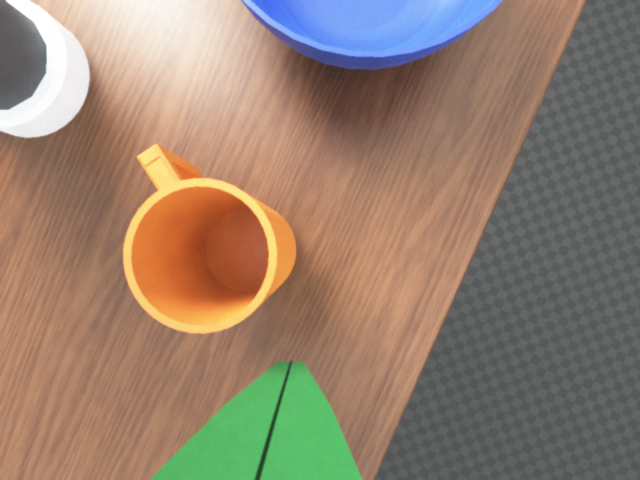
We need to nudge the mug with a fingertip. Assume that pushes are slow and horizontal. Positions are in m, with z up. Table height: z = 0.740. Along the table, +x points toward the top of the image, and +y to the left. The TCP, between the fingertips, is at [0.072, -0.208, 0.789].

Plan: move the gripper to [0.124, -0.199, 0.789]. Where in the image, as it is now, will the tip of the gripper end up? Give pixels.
[275, 273]

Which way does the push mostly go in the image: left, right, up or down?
up

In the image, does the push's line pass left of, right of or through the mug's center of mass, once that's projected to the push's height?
Right of it

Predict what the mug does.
It slides, and turns counterclockwise by about 15° (seen from above).

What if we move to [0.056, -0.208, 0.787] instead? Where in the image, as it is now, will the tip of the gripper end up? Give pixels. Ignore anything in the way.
[292, 396]

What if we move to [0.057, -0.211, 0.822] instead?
[290, 445]

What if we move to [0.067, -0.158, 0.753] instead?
[225, 350]

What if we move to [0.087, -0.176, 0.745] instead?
[254, 317]
